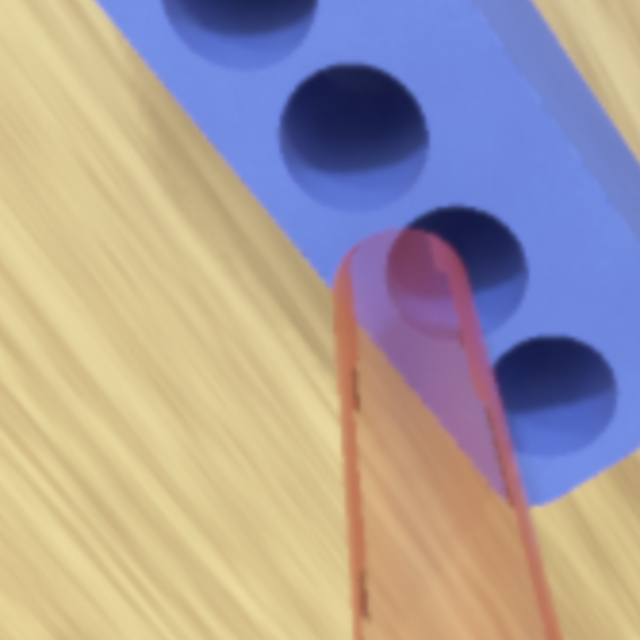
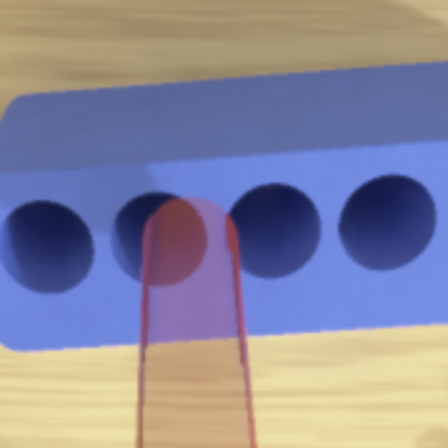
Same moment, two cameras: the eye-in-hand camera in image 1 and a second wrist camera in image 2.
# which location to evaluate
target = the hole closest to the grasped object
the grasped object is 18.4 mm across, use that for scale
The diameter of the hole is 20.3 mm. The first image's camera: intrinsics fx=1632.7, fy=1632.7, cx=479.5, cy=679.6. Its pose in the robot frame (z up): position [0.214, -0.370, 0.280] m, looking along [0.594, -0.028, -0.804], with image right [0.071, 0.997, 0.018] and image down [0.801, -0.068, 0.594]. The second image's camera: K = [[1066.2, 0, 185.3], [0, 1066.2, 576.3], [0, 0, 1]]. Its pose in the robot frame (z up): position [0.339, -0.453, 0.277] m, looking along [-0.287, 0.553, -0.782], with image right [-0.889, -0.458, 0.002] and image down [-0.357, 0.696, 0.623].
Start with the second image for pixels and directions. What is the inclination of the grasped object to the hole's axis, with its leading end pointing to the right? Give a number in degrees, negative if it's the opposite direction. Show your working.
Leading end at (189, 239)
50 mm back along its center line: (194, 384)
If it were straight, that would be at (191, 357)
The difference has a component of 3.7 px to the right
At about 6.23 px/mm, that's 3.7 / 6.23 = 0.6 mm
Its back end leans asin(0.6 / 50) = 1° that way, so its leading end points to the left
Final answer: -1
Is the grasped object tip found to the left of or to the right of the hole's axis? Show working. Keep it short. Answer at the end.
Leading end at (189, 239), hole at (158, 240)
Gap along the axis ≈ 12.8 mm
Pushed straight in, it lands at (189, 216)
Its miss has a component of 30.4 px to the right
Scale that way ≈ 4.84 px/mm
Offset = 30.4 / 4.84 = 6.3 mm
Final answer: right
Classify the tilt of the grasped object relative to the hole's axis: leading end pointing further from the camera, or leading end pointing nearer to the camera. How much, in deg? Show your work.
If it were straight, the grasped object would be seen about 21° from end-on
It's seen about 27° from end-on
Its back end leans 27 - 21 = 6° further from the camera, so its leading end points nearer to the camera
Final answer: 6° nearer
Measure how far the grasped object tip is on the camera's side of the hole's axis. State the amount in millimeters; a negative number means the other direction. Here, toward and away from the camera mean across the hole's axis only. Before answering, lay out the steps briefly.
The second image: leading end at (189, 239), hole at (158, 240)
The first image: leading end at (400, 293), hole at (456, 275)
Let g be the gap along the axis, d the offset away from the second image's camera, and s the offset to the right in the second image
s ≈ 6.3 mm
In the second image it looks -0.5 mm out along the axis: 0.36 g + 0.93 d - 0.04 s = -0.5
In the first image it looks 2.2 mm out along the axis: 0.38 g - 0.46 d - 0.8 s = 2.2
Solving: g = 12.8 mm, d = -5.2 mm
Final answer: 5.2
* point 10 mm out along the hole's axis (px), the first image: (457, 304)
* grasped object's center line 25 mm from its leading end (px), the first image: (411, 364)
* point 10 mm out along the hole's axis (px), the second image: (157, 259)
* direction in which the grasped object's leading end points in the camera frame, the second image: [-0.01, -0.70, 0.72]
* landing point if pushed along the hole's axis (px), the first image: (402, 256)
